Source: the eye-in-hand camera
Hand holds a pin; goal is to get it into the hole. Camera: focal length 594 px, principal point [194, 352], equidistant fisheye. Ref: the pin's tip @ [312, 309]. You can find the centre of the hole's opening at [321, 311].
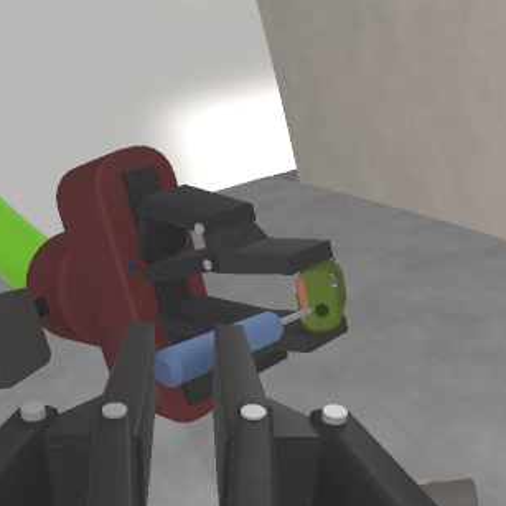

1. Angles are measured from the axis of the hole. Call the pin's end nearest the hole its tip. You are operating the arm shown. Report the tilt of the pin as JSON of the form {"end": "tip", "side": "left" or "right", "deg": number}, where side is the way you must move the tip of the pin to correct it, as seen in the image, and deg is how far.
{"end": "tip", "side": "left", "deg": 20}
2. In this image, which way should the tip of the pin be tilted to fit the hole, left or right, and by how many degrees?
Left, 20 degrees
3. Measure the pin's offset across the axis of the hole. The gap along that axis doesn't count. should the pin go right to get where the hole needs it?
yes
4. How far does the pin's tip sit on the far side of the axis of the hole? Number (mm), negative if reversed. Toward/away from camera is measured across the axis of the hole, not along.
-1.5
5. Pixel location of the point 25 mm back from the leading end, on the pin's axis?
[277, 323]
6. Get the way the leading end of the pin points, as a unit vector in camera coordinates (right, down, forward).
[0.60, -0.24, 0.76]
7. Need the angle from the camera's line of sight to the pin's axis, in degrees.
28
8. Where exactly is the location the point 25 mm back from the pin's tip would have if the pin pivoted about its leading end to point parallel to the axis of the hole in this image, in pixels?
[302, 334]
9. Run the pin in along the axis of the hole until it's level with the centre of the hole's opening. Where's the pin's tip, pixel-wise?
[314, 303]
